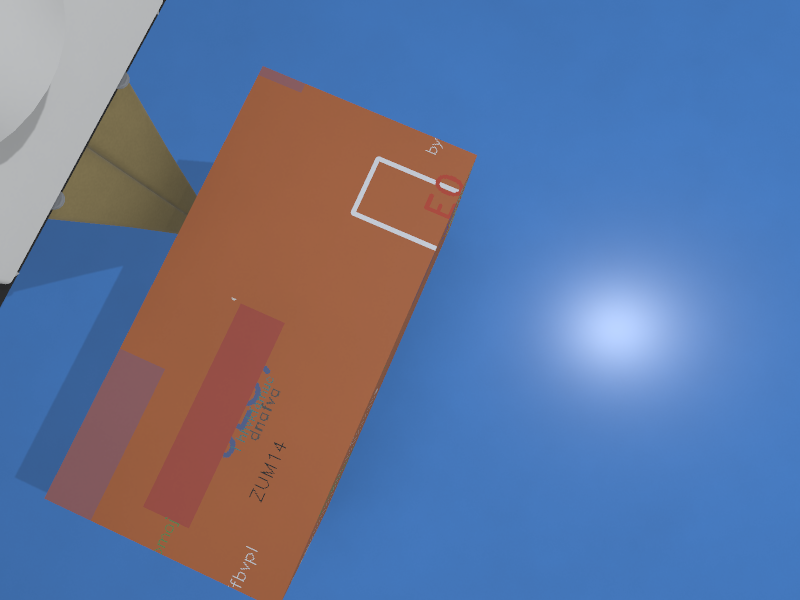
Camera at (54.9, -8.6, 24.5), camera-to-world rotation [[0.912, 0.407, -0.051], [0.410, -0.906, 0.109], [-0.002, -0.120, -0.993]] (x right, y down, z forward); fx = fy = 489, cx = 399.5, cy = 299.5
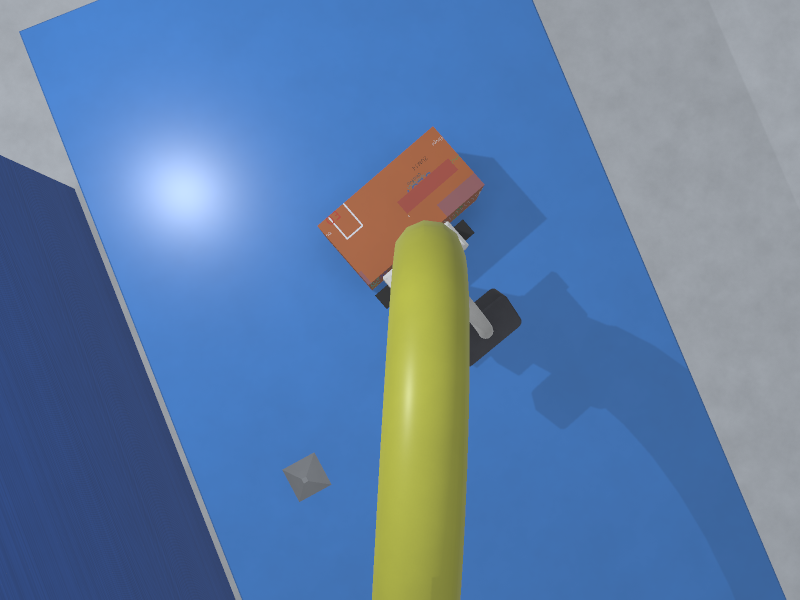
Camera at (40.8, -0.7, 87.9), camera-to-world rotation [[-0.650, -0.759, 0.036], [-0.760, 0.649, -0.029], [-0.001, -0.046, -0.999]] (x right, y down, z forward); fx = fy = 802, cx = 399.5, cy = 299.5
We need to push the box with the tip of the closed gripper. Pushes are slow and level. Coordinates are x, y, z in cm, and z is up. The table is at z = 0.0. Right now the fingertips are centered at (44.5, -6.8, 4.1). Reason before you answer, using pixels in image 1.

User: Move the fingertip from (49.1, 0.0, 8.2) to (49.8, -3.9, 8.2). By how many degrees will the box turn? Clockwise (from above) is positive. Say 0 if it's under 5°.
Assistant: Center of mass: (299, 328)
Path: (351, 69) to (321, 173)
The line of the push goes through the center of mass.
That leaves almost no lever to turn it.
Answer: 0
